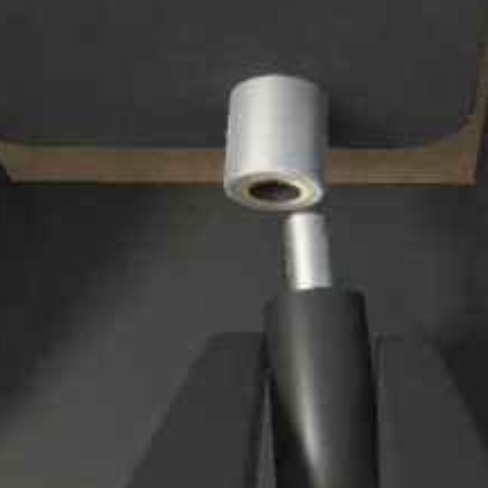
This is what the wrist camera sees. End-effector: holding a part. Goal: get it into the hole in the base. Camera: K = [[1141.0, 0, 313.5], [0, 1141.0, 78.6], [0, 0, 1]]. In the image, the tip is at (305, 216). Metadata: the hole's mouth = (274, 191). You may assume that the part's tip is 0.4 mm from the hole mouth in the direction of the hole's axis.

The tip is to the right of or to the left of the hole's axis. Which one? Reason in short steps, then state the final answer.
Tip at (305, 216), hole at (274, 191)
Gap along the axis ≈ 0.4 mm
Pushed straight in, it lands at (305, 213)
Its miss has a component of 31.8 px to the right
Scale that way ≈ 8.5 px/mm
Offset = 31.8 / 8.5 = 3.7 mm
=> Right

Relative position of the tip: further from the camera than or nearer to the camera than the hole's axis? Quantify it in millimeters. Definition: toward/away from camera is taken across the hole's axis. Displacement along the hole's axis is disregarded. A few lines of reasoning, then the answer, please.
Tip at (305, 216), hole at (274, 191)
Gap along the axis ≈ 0.4 mm
Pushed straight in, it lands at (305, 213)
Its miss has a component of 20.5 px further from the camera
Scale that way ≈ 3.36 px/mm
Offset = 20.5 / 3.36 = 6.1 mm
=> Further, 6.1 mm

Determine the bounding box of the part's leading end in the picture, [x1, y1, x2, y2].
[289, 209, 321, 222]

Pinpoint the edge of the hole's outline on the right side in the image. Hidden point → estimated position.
(301, 192)

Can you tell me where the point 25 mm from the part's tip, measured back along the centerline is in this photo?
(325, 428)

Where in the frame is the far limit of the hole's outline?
(274, 202)

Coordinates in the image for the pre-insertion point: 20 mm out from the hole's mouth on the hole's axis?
(266, 364)

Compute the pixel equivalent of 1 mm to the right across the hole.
8.7

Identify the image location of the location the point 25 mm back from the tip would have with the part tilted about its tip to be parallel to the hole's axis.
(298, 429)
